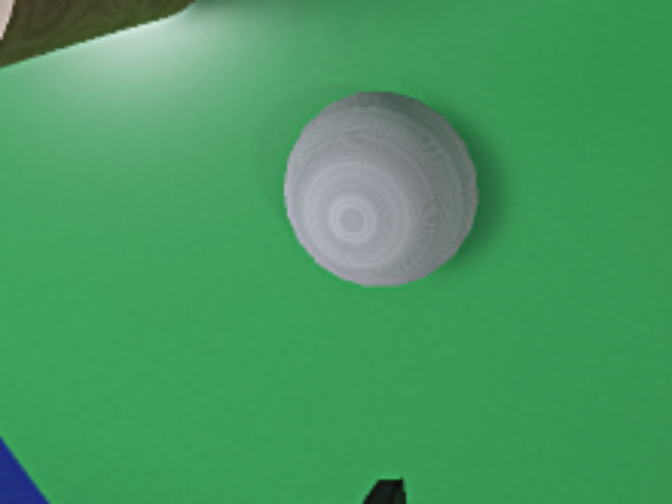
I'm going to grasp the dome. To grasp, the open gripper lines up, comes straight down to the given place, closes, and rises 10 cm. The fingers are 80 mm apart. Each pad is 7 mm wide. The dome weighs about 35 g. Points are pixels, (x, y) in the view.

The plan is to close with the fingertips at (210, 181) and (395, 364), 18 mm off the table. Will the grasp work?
No
